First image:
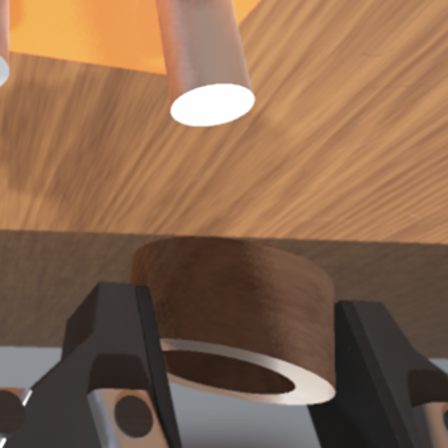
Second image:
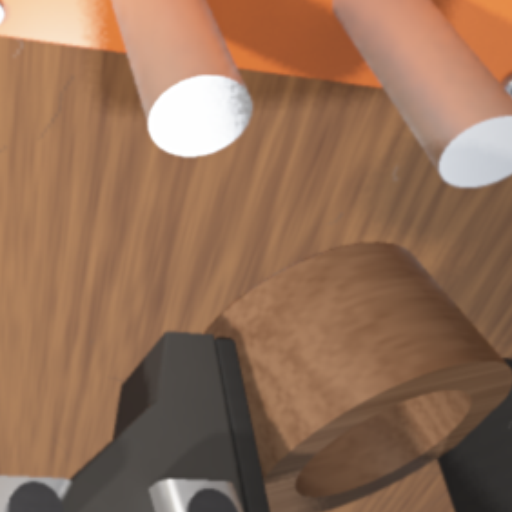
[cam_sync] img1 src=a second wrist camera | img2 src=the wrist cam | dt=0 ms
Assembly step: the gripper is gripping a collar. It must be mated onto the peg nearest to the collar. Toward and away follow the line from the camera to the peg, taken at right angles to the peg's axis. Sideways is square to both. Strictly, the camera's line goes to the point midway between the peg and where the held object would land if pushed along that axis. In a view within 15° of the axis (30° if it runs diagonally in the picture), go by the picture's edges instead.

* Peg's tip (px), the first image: [211, 106]
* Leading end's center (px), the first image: [226, 275]
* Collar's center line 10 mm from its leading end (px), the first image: [221, 338]
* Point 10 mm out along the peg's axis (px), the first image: [220, 153]
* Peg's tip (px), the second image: [200, 117]
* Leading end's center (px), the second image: [301, 326]
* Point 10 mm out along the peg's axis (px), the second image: [218, 165]
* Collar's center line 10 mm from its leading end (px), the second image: [353, 402]
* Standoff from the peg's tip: 33.4 mm
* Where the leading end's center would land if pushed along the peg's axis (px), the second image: [224, 135]
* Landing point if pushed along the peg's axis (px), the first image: [195, 95]

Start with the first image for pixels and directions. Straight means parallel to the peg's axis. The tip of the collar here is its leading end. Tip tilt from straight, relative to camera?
7° away from the camera.

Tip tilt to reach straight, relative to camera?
7° toward the camera.

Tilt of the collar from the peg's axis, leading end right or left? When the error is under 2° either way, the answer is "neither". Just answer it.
Right

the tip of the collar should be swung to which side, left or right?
left

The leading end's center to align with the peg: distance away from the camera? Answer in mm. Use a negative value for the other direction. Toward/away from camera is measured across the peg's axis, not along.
5.0

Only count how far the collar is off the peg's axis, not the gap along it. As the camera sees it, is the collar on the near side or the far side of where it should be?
the near side

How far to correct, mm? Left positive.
-2.4 mm

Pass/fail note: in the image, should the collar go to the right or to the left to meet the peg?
To the right

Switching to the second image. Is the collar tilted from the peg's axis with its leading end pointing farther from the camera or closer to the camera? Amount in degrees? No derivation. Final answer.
8° closer

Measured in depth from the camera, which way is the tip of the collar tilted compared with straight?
Toward the camera
